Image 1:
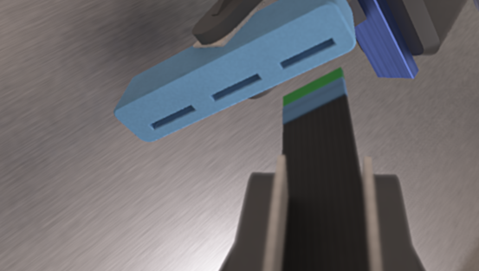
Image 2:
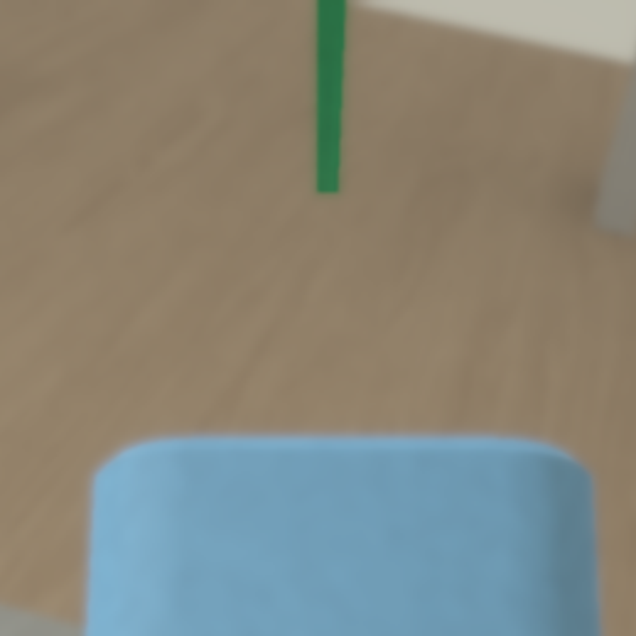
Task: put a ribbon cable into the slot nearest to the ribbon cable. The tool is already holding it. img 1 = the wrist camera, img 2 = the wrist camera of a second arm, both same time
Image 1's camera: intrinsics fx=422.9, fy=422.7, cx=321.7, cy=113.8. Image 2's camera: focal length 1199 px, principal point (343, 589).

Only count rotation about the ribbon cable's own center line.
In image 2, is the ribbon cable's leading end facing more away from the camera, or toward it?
toward
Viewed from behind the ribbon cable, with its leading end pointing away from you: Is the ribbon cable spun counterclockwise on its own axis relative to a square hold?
yes
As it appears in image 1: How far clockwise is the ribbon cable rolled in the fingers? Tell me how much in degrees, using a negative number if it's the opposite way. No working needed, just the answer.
-30.3
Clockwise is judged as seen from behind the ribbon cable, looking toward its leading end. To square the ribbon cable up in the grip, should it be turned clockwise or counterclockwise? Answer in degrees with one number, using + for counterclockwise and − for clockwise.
-30.3
